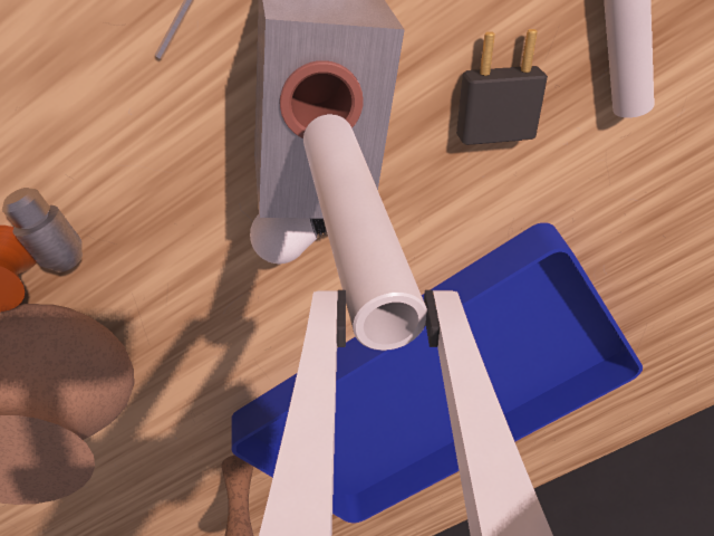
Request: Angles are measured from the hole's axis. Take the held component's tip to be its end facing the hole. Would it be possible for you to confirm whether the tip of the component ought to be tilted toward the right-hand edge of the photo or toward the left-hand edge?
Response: It ought to be tilted toward the right-hand edge.

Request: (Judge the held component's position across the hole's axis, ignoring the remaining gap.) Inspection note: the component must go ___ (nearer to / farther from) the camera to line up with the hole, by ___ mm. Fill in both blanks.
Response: Nearer to, 8.2 mm
